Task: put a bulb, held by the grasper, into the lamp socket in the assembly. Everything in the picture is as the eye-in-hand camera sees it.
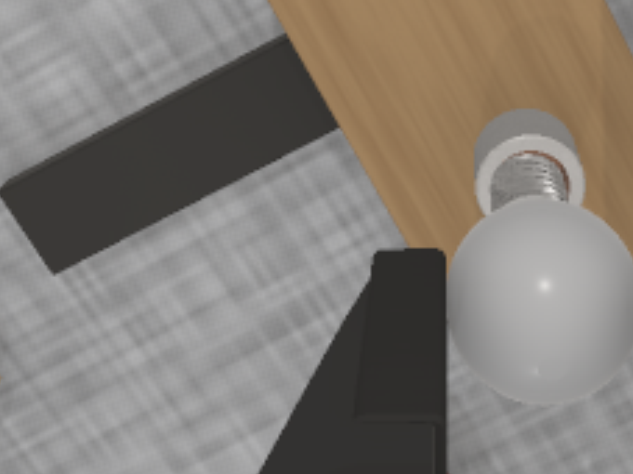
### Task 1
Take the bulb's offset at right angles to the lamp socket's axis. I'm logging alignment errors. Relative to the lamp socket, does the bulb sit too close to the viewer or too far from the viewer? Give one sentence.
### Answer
It sits too close to the viewer.
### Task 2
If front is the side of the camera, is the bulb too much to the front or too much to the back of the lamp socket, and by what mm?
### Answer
Too much to the front, 6.3 mm.
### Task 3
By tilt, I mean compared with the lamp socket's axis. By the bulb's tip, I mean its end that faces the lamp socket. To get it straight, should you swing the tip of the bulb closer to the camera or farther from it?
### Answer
farther
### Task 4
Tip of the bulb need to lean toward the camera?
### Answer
No
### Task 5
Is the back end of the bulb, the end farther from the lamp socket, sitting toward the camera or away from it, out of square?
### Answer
Away from it
